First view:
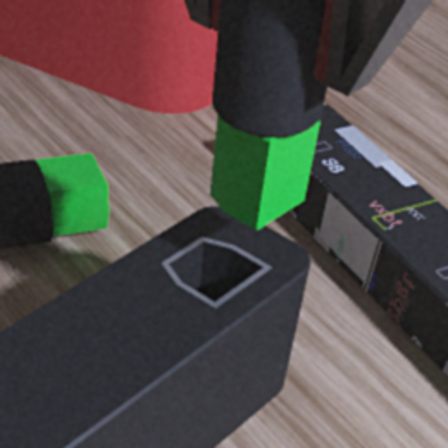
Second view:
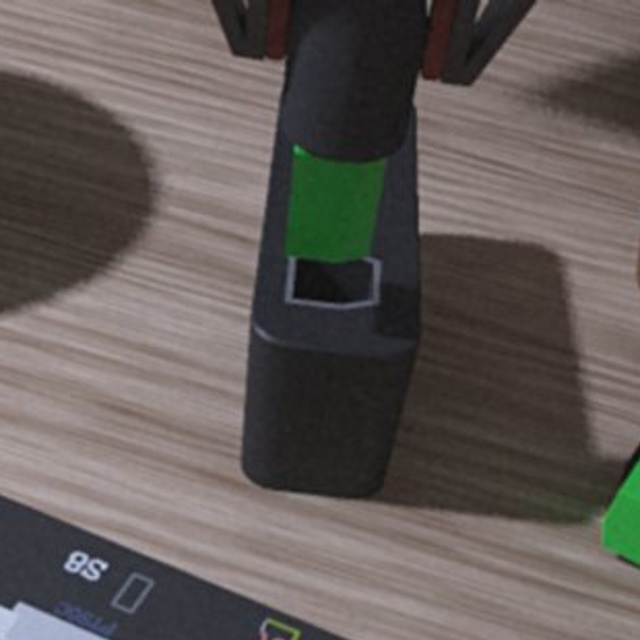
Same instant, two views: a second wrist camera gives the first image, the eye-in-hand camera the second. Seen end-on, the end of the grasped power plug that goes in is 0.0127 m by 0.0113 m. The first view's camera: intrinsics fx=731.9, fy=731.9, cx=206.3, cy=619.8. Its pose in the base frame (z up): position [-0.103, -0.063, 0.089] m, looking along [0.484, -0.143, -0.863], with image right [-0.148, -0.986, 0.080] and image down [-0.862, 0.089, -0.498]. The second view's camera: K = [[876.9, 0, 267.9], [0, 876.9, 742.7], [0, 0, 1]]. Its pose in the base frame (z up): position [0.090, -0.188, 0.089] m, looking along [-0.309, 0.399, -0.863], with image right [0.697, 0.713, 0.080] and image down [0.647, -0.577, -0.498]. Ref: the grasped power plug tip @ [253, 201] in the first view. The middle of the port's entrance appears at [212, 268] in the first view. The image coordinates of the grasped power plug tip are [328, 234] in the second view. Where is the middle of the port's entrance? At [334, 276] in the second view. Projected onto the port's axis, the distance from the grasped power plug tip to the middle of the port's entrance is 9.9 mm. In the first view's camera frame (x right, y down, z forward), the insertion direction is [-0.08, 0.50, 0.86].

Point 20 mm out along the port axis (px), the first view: [224, 145]
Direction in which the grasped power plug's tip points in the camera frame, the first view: [-0.09, 0.51, 0.85]
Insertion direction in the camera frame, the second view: [-0.08, 0.50, 0.86]
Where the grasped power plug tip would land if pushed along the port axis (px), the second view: [318, 301]
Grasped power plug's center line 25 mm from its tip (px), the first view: [280, 14]

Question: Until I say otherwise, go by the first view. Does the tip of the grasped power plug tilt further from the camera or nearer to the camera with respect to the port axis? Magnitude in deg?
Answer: Nearer, 1°

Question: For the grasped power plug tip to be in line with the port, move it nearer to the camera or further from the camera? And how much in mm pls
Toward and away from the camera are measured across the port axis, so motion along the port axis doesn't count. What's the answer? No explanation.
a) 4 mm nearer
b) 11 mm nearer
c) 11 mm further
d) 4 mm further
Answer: a

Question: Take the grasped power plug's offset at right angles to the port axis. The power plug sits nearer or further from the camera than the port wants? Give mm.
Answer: Further, 4 mm.
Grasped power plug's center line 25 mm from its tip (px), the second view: [359, 15]
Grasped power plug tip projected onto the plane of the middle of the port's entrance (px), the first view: [245, 257]

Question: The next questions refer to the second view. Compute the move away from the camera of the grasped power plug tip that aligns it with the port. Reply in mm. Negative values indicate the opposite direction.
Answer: 7

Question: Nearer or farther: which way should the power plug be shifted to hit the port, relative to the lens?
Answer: Farther
